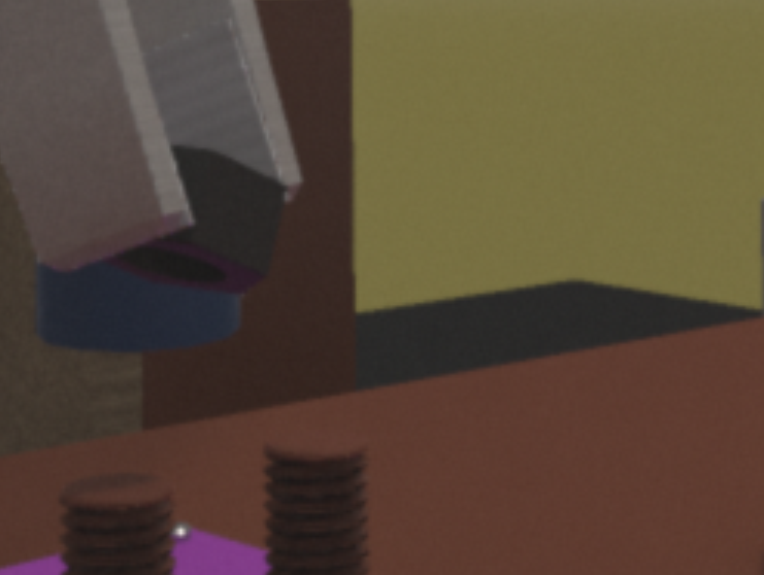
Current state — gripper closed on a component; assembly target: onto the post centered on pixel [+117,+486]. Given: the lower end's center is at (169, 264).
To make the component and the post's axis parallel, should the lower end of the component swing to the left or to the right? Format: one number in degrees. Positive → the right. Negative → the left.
+14
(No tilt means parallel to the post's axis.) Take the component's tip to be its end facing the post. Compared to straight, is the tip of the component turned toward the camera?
Yes
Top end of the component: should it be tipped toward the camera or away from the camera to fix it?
toward
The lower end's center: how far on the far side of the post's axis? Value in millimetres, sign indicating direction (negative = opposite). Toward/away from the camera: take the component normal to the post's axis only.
+9.1
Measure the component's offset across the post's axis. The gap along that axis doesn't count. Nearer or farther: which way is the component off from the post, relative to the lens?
Farther
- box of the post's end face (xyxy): [60, 472, 174, 501]
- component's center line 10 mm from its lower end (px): (191, 175)
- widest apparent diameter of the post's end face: 114 px
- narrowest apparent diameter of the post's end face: 28 px
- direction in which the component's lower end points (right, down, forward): [-0.20, 0.89, -0.42]
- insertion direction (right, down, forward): [0.01, 1.00, -0.04]
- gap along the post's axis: 21.0 mm
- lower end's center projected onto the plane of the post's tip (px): (171, 463)
